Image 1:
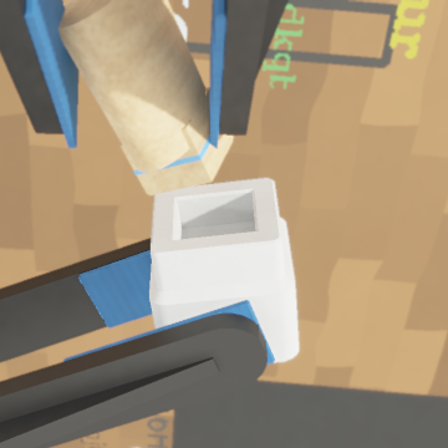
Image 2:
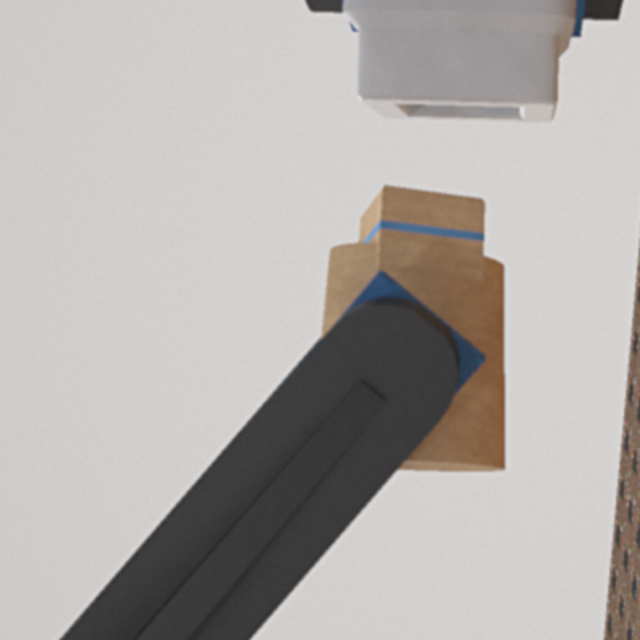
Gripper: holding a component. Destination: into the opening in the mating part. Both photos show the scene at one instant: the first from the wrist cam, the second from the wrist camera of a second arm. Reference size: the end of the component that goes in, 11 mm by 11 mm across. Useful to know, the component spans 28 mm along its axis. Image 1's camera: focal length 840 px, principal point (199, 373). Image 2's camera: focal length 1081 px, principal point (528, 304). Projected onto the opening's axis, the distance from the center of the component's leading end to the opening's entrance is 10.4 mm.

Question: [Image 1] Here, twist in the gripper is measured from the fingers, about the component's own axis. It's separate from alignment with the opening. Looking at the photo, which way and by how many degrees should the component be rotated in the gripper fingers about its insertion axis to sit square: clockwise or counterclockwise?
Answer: counterclockwise, 20°

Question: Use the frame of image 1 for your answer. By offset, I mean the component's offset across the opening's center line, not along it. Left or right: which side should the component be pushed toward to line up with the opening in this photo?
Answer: right

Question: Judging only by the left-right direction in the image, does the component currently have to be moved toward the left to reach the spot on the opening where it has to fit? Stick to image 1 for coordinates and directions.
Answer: No

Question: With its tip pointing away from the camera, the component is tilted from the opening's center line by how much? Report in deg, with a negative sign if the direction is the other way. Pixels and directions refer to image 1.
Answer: -1

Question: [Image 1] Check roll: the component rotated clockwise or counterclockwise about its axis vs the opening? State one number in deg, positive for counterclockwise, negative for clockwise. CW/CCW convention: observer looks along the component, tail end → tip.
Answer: -20

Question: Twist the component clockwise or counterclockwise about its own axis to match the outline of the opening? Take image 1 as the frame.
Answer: Counterclockwise

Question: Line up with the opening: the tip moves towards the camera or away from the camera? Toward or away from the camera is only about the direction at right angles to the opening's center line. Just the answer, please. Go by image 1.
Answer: Away

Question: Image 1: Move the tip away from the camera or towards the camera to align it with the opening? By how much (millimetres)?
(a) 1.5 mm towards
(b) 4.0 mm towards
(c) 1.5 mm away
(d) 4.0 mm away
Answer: d

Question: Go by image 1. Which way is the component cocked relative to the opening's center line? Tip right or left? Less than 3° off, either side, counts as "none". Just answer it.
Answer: Right

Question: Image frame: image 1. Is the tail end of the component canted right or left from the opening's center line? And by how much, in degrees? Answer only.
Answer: Left, 17°

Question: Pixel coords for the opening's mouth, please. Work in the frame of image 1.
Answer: (214, 213)

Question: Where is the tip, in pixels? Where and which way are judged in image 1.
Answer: (191, 168)

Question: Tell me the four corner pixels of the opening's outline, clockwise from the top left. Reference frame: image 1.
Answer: (176, 198), (251, 189), (255, 230), (175, 238)

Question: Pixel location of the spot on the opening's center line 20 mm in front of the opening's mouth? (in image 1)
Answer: (199, 93)

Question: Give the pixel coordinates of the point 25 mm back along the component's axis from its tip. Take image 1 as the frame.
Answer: (112, 10)

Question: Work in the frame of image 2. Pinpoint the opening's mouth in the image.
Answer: (462, 112)

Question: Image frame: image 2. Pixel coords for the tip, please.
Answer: (421, 206)

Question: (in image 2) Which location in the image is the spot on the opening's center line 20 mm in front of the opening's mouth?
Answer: (458, 294)

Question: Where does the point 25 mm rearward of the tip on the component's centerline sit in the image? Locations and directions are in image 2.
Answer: (410, 437)

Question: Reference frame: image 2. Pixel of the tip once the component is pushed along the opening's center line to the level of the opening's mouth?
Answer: (423, 108)

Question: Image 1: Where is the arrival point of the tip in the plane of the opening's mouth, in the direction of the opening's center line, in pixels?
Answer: (200, 228)

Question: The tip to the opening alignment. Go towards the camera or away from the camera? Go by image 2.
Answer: Away

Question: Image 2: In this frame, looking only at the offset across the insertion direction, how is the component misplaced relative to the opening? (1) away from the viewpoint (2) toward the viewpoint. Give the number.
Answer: 2

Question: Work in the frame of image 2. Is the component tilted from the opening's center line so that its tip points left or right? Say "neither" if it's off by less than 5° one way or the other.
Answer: neither

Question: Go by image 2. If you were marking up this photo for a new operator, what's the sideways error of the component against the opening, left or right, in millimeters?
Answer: Left, 4.3 mm

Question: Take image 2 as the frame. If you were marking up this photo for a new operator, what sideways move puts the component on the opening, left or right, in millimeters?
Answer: Right, 4.3 mm
